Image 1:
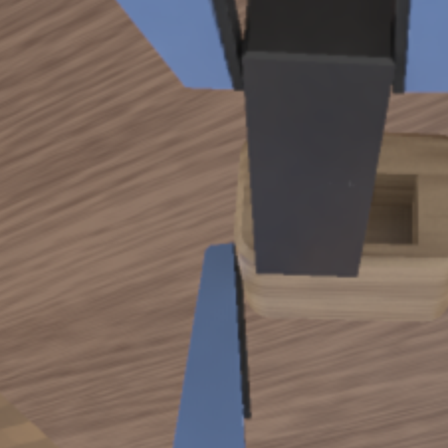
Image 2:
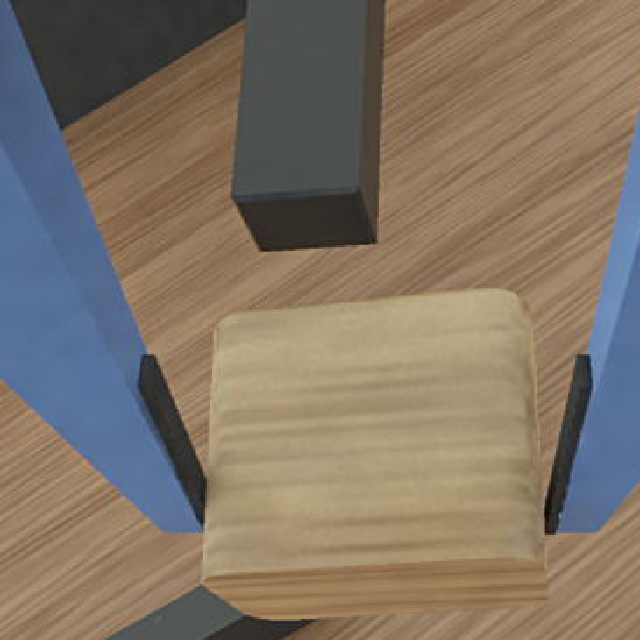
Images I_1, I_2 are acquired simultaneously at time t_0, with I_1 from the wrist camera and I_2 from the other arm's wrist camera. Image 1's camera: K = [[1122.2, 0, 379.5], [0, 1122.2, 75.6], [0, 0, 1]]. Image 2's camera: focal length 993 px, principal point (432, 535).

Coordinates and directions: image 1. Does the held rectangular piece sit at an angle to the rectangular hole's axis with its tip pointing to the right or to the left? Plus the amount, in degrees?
1.7° left

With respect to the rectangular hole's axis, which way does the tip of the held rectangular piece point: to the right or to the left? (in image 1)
left

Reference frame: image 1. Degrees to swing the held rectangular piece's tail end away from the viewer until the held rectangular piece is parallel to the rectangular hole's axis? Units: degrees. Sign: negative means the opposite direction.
-1.1

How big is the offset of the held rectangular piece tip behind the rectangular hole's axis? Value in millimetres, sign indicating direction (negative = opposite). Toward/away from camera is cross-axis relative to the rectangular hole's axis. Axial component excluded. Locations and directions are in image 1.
-12

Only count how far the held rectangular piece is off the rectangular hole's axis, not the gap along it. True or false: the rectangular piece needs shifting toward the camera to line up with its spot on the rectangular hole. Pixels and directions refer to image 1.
False

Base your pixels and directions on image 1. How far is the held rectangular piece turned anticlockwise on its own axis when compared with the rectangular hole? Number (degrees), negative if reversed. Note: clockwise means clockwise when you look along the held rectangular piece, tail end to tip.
0.0
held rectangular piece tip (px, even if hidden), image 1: (308, 241)
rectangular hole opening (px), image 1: (368, 208)
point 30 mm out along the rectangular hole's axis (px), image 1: (374, 145)
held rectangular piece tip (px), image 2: (306, 224)
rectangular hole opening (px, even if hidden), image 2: (397, 330)
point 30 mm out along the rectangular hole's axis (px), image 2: (395, 163)
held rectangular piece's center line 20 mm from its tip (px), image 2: (313, 111)
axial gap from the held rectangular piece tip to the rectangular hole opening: 12 mm
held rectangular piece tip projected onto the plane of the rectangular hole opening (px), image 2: (304, 297)
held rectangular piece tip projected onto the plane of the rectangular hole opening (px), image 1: (309, 262)
